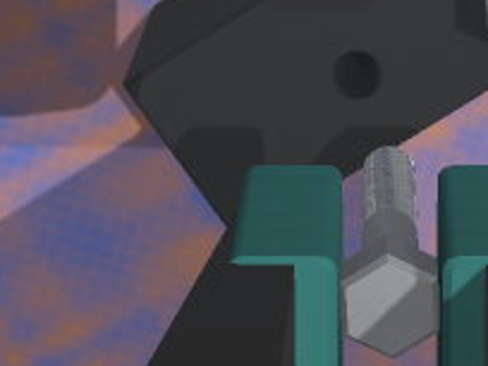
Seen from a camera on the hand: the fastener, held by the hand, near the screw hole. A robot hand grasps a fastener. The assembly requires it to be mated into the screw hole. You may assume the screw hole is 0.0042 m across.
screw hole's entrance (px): (356, 75)
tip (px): (389, 169)
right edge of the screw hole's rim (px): (382, 75)
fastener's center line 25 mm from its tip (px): (390, 309)
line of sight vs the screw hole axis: 19.0 degrees
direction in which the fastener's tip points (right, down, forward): [0.00, -0.22, 0.97]
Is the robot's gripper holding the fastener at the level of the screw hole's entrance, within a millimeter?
no
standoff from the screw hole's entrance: 14 mm
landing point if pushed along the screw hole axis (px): (389, 107)
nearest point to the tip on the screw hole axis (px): (353, 134)
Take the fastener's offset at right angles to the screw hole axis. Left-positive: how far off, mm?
-3 mm
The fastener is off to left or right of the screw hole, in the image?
Right
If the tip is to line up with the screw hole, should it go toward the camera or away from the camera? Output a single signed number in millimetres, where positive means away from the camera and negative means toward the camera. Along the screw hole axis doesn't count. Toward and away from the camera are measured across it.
-3
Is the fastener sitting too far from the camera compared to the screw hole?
Yes
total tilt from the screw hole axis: 1.4 degrees
